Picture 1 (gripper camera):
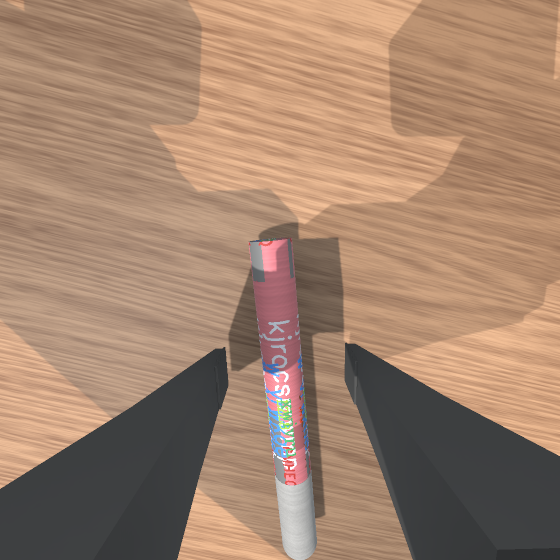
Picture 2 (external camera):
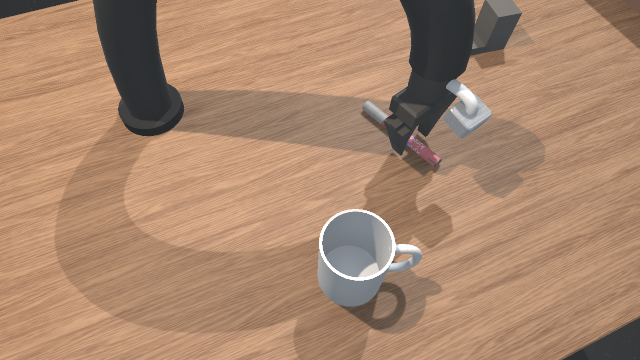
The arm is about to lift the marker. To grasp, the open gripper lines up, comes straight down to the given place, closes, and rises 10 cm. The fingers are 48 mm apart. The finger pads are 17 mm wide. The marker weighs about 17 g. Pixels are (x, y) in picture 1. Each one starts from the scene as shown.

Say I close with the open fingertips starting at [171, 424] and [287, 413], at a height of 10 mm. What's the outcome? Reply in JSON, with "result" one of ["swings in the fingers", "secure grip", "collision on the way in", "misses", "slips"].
{"result": "collision on the way in"}

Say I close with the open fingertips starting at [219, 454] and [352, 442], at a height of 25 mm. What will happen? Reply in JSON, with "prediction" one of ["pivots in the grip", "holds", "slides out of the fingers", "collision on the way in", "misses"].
{"prediction": "misses"}

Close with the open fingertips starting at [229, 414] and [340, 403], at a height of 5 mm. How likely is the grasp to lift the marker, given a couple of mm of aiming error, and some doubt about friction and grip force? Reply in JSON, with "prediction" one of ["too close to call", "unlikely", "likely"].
{"prediction": "likely"}

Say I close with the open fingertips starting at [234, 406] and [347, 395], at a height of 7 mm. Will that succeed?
Yes

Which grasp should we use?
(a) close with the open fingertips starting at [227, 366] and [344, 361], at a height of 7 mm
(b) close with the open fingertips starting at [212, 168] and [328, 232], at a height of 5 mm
(a)
